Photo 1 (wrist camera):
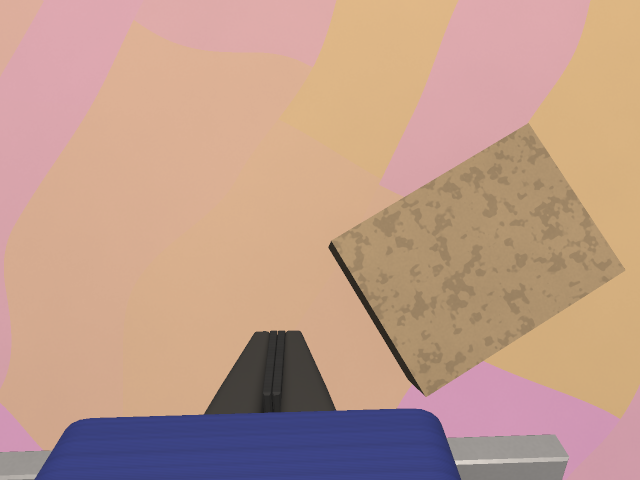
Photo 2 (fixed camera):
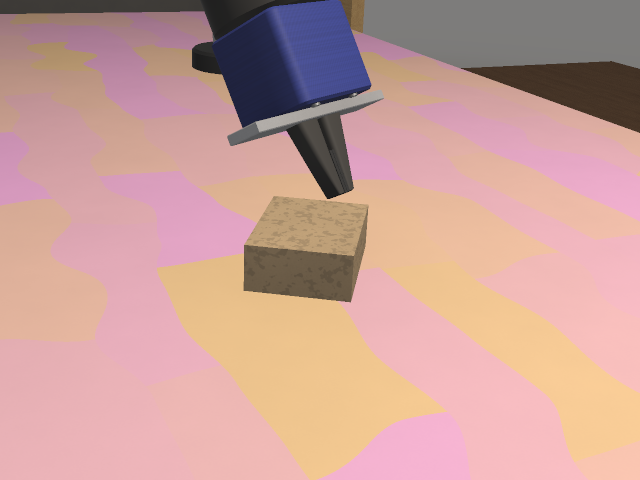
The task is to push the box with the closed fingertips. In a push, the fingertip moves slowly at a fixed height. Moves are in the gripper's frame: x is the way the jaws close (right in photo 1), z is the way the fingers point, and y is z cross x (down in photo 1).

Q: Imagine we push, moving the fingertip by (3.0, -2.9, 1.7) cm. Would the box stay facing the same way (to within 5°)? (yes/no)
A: no
